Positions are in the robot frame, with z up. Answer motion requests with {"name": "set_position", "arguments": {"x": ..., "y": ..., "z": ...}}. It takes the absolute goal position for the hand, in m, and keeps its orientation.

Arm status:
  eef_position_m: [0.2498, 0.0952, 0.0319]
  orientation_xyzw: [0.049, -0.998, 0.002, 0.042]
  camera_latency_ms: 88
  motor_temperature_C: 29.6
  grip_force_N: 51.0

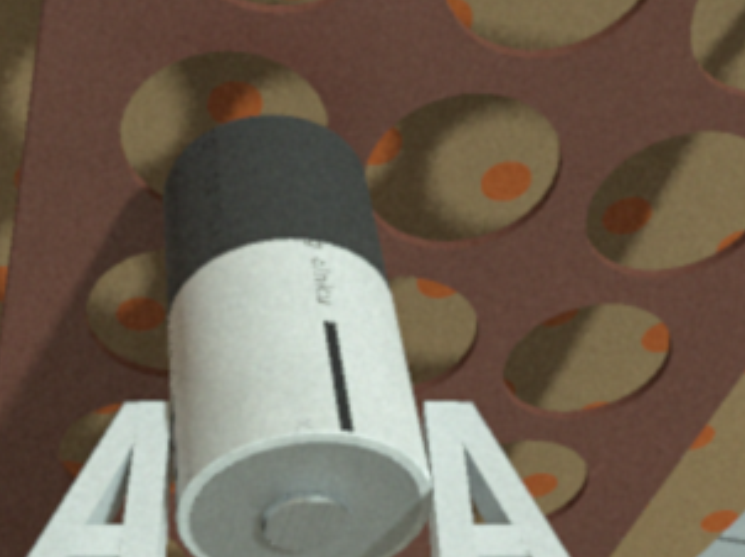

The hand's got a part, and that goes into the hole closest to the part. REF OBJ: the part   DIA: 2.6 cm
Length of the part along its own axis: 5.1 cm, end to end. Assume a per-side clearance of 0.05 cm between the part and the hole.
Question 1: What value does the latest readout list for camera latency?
88 ms
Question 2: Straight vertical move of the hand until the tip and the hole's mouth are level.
{"name": "set_position", "arguments": {"x": 0.2498, "y": 0.0952, "z": 0.0244}}
